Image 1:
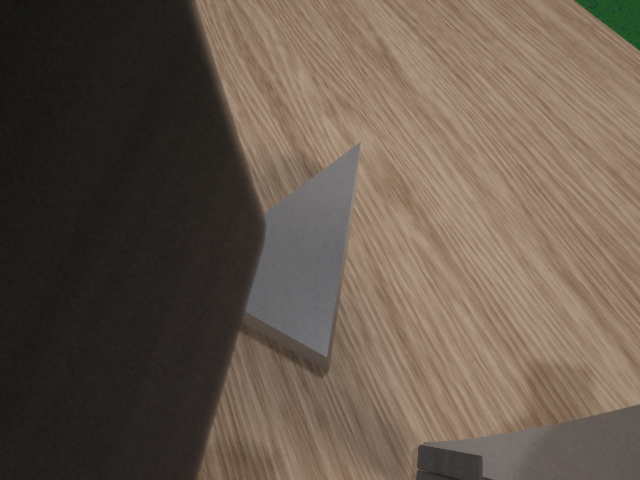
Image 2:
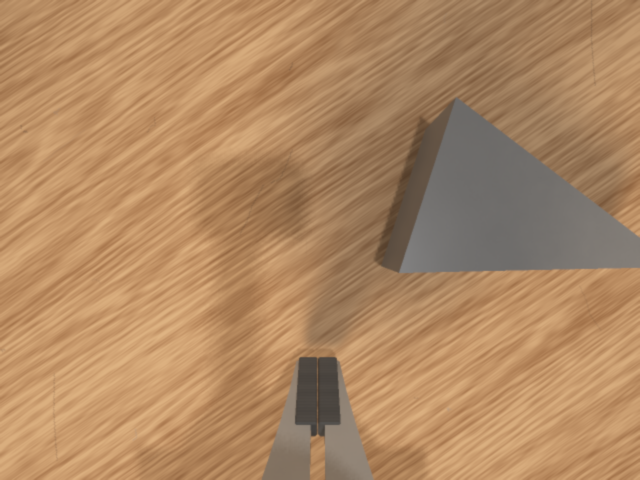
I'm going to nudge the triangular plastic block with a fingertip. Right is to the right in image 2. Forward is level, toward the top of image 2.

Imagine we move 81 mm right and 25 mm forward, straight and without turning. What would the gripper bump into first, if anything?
Nothing

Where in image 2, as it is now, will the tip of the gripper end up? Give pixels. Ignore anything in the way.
[511, 302]
